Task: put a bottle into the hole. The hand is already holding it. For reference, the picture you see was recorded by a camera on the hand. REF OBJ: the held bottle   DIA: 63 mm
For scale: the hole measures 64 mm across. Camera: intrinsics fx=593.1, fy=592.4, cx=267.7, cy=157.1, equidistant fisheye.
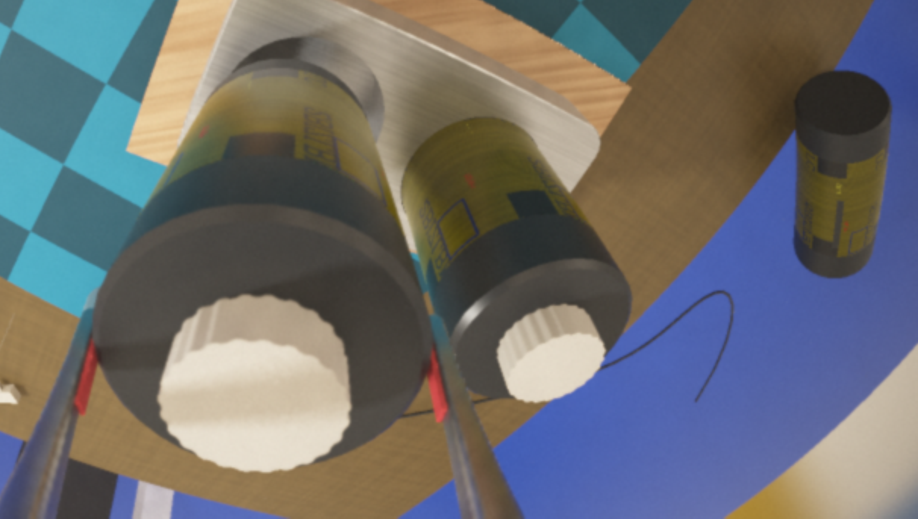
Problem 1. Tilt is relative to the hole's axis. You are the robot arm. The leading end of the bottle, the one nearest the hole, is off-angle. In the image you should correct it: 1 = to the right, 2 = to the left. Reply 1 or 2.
2

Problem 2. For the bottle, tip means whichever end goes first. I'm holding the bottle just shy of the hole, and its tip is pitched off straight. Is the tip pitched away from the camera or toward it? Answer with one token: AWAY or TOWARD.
AWAY

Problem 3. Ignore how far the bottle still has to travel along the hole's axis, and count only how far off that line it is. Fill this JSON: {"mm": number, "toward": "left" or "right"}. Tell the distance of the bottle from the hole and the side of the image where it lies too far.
{"mm": 7.5, "toward": "left"}

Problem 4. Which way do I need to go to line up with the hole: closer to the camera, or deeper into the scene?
Closer to the camera.
